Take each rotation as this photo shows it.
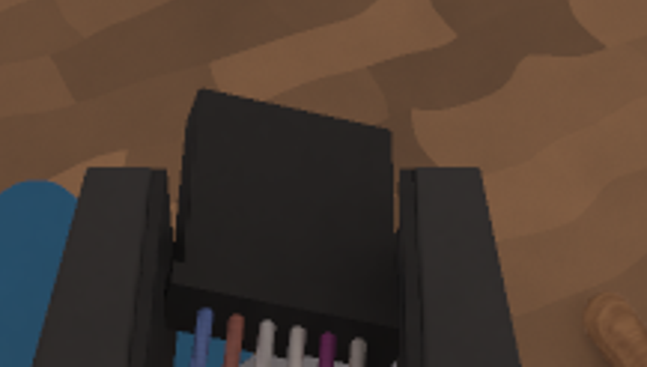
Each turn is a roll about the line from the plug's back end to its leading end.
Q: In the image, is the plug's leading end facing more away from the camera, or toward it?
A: away

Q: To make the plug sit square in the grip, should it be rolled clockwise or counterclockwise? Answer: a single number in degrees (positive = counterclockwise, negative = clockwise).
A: +18
